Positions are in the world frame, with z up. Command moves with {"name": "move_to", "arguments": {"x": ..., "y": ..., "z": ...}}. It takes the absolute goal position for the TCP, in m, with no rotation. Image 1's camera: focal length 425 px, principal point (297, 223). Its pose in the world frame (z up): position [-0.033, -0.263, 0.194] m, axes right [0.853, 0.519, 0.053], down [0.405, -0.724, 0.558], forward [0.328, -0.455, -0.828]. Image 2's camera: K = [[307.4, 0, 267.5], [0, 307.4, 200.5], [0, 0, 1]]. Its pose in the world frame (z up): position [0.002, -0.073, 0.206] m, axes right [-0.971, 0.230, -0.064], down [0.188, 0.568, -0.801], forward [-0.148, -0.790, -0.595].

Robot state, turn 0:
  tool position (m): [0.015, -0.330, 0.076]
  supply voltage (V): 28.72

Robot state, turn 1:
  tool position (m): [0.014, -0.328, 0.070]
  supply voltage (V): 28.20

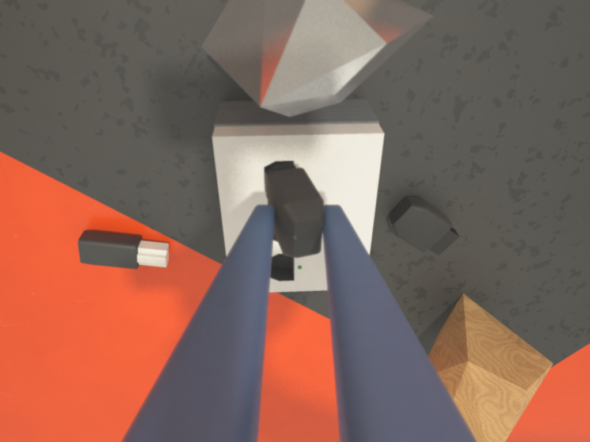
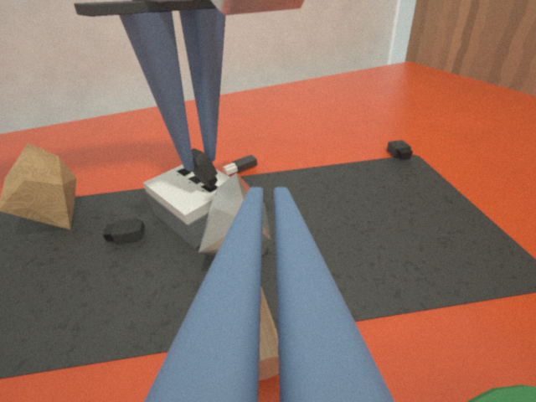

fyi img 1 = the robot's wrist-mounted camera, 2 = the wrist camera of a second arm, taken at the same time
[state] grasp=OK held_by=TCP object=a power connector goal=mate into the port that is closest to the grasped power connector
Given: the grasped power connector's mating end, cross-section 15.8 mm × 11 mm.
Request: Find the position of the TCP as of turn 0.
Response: [0.015, -0.330, 0.076]
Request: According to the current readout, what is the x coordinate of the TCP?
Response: 0.014
